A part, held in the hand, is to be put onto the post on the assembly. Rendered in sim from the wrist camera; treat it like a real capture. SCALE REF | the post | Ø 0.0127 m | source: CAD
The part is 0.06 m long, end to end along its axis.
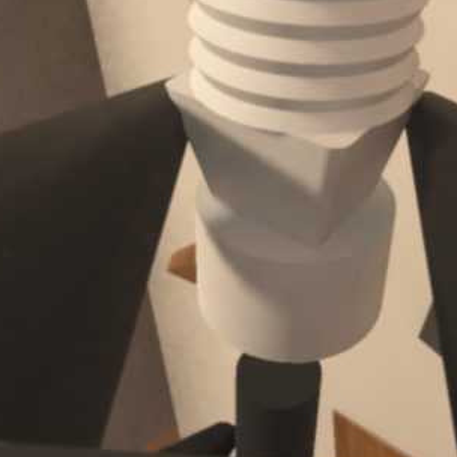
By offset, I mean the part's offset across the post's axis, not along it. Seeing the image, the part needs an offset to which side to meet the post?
The left
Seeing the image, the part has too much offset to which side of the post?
The right
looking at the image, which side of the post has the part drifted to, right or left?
right
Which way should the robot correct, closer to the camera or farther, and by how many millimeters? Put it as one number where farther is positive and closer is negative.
+1.6 mm
